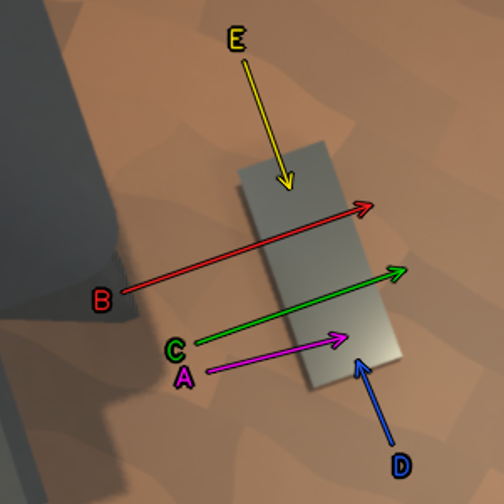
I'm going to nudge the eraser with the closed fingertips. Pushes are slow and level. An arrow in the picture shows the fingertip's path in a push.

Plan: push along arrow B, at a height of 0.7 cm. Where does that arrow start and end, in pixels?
From (122, 292) to (370, 205)

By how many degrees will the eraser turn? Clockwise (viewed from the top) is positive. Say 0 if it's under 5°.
47
